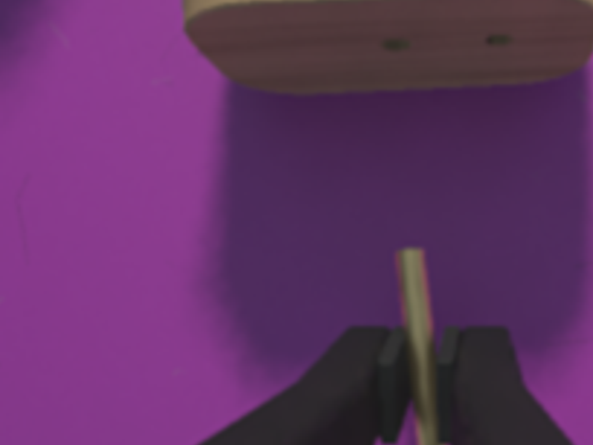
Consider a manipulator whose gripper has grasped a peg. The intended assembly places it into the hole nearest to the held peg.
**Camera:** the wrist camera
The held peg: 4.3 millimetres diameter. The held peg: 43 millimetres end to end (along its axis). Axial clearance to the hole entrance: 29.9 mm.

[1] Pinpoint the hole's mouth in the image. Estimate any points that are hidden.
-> (395, 44)
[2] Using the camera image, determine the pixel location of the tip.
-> (409, 250)
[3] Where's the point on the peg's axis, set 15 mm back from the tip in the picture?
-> (421, 352)
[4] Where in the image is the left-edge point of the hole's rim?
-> (379, 44)
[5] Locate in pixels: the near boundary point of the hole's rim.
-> (395, 38)
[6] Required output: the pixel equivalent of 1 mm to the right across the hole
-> 7.0
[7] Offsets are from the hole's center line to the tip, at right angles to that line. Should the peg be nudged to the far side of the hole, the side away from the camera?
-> No
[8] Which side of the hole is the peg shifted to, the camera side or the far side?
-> The far side, 2.7 mm.
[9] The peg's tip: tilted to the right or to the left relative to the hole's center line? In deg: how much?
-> 4° left
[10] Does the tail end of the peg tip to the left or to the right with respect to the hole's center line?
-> Right
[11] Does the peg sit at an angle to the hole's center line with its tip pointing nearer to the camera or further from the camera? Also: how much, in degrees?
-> 1° further
